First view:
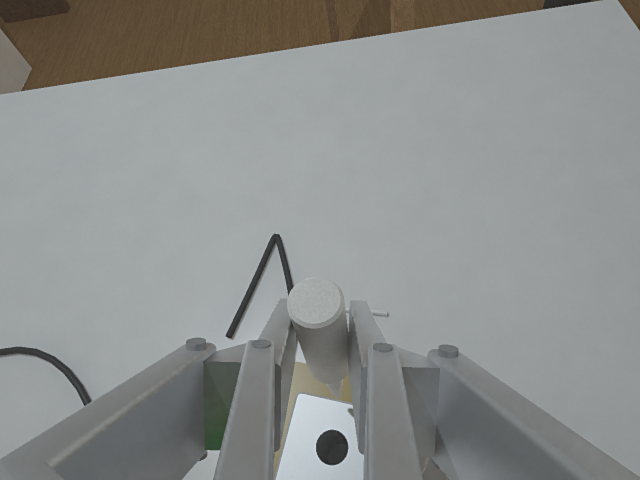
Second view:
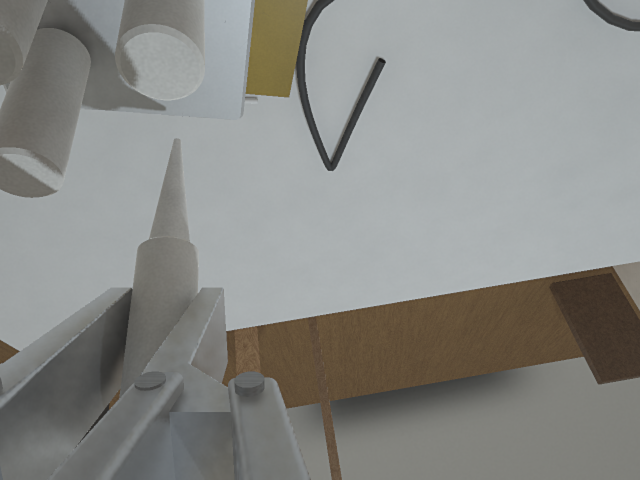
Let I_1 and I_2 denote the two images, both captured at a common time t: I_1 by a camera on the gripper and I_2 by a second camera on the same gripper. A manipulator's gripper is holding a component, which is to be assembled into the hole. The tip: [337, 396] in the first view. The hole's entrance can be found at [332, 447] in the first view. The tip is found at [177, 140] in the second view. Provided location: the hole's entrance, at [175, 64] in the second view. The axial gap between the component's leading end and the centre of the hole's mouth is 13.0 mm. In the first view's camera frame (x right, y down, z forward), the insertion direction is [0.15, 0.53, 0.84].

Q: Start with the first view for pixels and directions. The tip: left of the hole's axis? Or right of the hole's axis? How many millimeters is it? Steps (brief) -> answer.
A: Tip at [337, 396], hole at [332, 447]
Gap along the axis ≈ 13.0 mm
Pushed straight in, it lands at [340, 402]
Its miss has a component of 9.6 px right
Scale that way ≈ 2.14 px/mm
Offset = 9.6 / 2.14 = 4.5 mm
So: 4.5 mm right
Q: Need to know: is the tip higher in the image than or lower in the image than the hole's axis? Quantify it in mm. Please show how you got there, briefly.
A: Tip at [337, 396], hole at [332, 447]
Gap along the axis ≈ 13.0 mm
Pushed straight in, it lands at [340, 402]
Its miss has a component of 44.2 px up in the image
Scale that way ≈ 2.29 px/mm
Offset = 44.2 / 2.29 = 19.3 mm
So: 19.3 mm higher
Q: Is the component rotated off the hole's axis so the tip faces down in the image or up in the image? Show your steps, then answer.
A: Tip at [337, 396]
50 mm back along its center line: [328, 354]
If it were straight, that would be at [322, 362]
The difference has a component of 7.4 px up in the image
At about 2.73 px/mm, that's 7.4 / 2.73 = 2.7 mm
Its rear end leans asin(2.7 / 50) = 3° that way, so its tip points down in the image
So: Down
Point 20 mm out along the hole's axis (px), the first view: [326, 440]
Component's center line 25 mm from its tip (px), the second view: [172, 201]
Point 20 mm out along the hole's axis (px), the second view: [173, 105]
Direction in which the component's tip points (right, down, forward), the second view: [-0.11, -0.85, 0.52]
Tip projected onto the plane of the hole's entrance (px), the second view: [178, 115]
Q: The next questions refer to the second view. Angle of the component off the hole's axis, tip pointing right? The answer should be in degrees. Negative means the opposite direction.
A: 1
